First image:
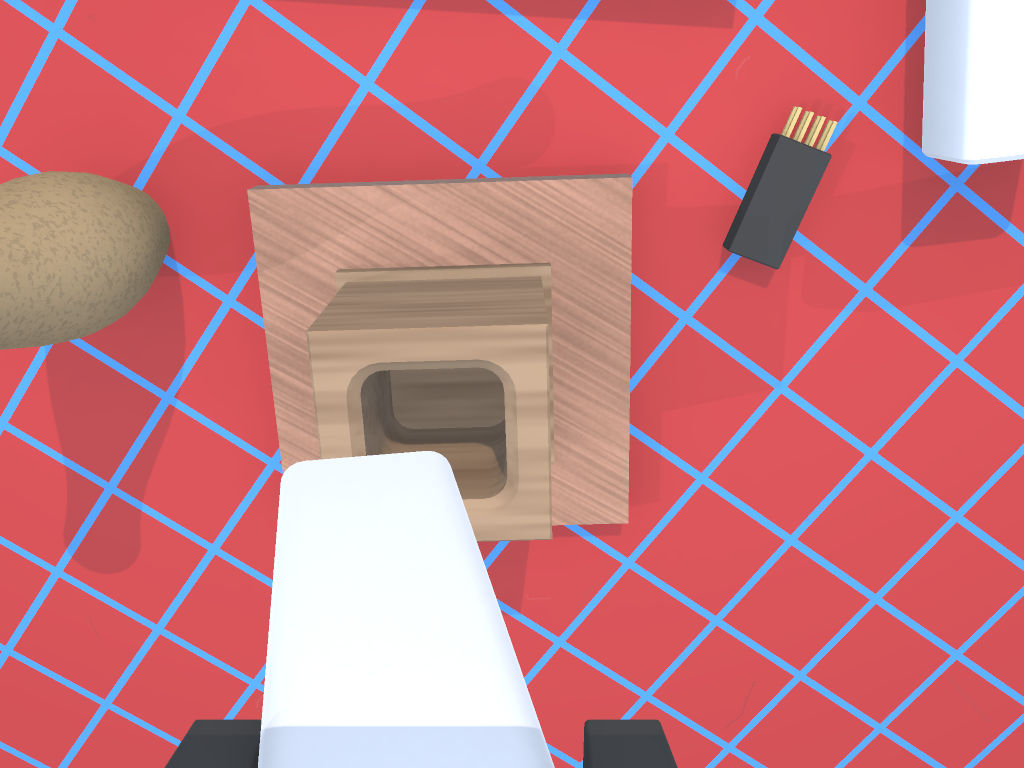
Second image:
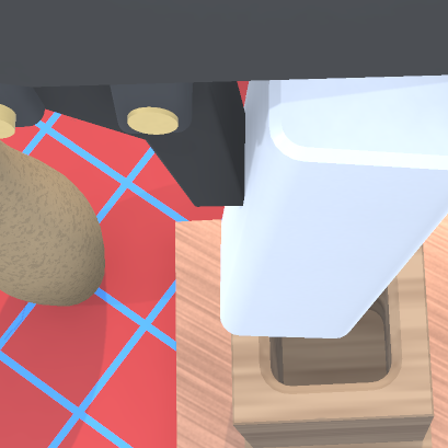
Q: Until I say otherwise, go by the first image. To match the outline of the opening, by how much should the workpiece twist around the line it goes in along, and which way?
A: Anticlockwise, 2°.
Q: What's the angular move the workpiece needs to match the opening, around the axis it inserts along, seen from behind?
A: 2 degrees counterclockwise
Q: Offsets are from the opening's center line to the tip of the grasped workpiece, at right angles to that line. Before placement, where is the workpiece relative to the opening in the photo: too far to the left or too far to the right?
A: It's too far to the left.
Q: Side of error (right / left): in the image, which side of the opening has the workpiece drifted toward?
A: Left
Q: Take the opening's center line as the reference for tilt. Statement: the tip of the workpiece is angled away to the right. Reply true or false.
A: false
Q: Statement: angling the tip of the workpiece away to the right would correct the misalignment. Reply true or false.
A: true
